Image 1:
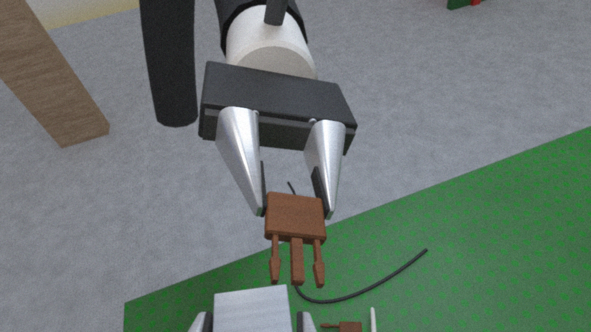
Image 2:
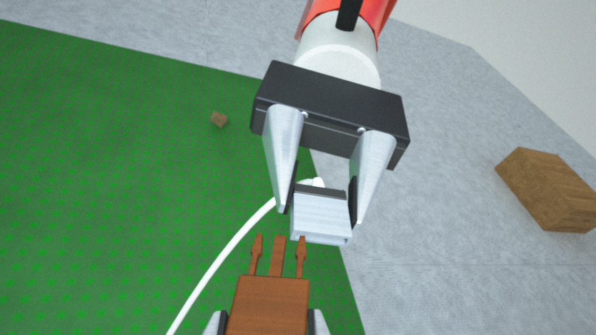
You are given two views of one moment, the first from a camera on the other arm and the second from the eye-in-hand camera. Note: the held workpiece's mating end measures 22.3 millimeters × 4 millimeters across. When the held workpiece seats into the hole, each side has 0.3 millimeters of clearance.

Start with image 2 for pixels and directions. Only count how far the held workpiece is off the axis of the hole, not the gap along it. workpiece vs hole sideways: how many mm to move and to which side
16.9 mm, right
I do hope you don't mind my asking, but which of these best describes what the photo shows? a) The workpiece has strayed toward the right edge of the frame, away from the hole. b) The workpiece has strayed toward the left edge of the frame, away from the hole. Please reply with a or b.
b
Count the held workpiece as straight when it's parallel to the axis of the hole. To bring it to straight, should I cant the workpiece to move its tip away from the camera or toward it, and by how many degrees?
Tip toward the camera, 2°
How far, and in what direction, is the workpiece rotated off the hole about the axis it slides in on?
15 degrees counterclockwise
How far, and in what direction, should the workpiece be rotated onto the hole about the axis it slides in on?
15 degrees clockwise
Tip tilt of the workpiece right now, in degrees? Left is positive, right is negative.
-5°
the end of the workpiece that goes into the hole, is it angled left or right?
right
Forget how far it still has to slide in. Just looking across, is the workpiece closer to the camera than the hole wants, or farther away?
closer
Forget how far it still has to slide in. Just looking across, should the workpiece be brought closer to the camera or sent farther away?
farther away
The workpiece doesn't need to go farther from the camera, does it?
Yes, it does.
